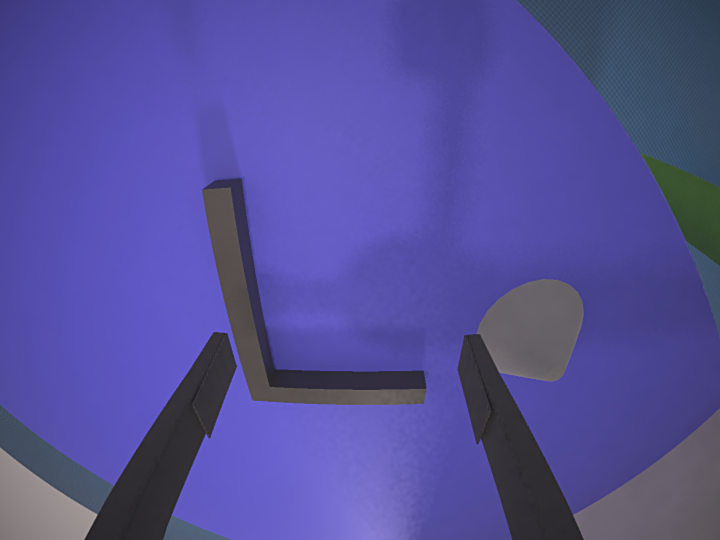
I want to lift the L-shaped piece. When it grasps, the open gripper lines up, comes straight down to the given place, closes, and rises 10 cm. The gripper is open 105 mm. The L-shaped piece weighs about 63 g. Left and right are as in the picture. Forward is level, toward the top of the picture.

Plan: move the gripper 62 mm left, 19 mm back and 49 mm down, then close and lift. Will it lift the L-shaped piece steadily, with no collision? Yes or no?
Yes
